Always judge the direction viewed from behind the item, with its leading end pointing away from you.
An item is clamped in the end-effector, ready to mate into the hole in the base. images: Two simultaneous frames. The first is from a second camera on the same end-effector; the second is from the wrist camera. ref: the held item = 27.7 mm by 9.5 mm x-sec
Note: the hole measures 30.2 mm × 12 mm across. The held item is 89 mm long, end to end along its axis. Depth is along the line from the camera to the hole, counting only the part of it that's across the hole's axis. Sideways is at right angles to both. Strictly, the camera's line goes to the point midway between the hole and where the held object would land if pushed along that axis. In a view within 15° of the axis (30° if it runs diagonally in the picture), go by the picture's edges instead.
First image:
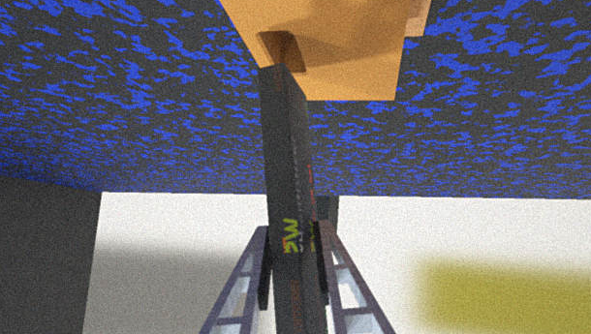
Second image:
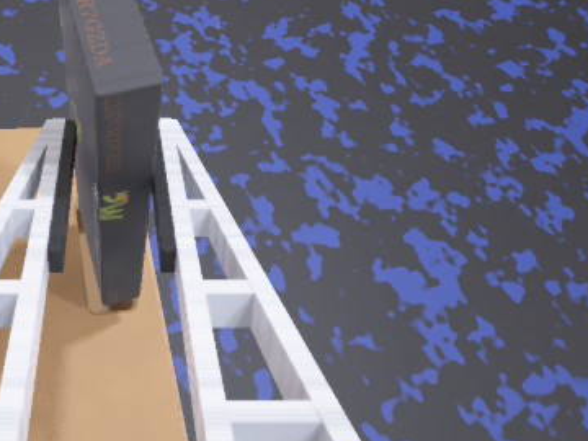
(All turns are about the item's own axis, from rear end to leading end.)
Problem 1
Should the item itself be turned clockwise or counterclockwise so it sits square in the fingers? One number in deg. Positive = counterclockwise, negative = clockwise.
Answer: -14
